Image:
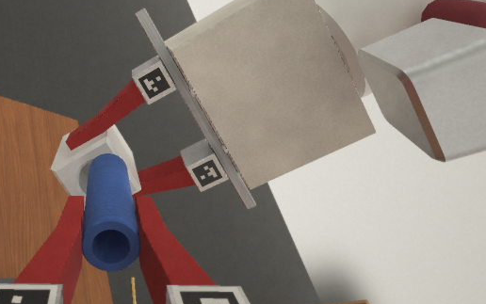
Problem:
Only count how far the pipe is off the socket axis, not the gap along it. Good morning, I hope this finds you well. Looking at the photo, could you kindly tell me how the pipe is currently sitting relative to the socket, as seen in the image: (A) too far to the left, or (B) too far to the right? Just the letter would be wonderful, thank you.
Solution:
B
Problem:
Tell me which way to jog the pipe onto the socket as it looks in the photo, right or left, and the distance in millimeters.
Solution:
Left, 4.5 millimeters
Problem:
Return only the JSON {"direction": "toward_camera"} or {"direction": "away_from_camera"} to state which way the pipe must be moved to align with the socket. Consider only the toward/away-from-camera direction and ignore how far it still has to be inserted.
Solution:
{"direction": "away_from_camera"}
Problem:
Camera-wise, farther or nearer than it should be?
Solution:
Nearer
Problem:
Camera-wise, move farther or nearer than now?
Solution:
Farther
